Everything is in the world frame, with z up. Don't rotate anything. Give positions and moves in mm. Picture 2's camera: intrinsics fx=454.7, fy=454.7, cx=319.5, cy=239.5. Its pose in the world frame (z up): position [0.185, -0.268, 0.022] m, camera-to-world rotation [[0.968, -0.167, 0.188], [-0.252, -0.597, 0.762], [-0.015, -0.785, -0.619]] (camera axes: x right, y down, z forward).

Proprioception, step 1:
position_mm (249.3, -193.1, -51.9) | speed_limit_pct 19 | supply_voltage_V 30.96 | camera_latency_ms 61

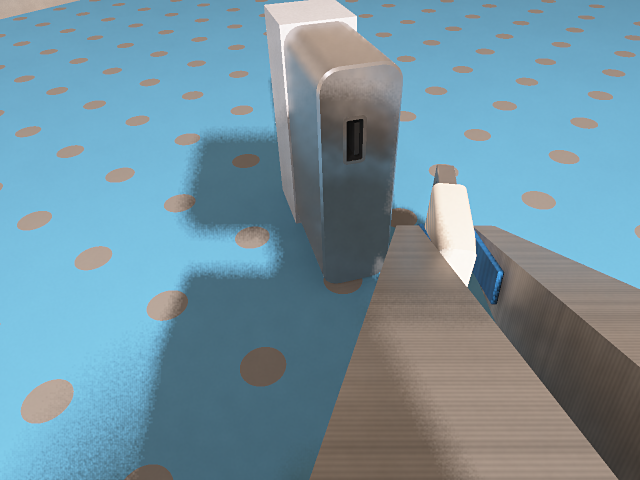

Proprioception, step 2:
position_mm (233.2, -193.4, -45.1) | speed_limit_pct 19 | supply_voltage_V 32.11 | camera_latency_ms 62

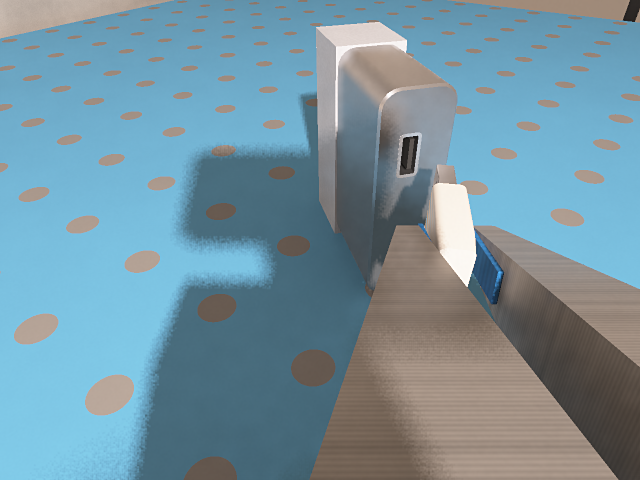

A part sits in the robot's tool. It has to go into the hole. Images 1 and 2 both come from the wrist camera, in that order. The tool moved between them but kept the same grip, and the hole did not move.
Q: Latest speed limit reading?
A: 19%
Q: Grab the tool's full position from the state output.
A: (233.2, -193.4, -45.1)
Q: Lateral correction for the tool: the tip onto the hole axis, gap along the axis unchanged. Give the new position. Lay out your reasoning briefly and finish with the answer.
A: Now at (233.2, -193.4, -45.1)
Move by (-3.4, 0.0, 1.6)
x: 233.2 - 3.4 = 229.8
y: -193.4 + 0.0 = -193.4
z: -45.1 + 1.6 = -43.5
=> (229.8, -193.4, -43.5)
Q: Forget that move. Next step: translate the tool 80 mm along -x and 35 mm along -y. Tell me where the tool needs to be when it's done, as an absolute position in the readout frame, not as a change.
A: (153.2, -228.4, -45.1)
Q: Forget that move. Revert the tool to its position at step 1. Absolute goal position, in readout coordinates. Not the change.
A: (249.3, -193.1, -51.9)
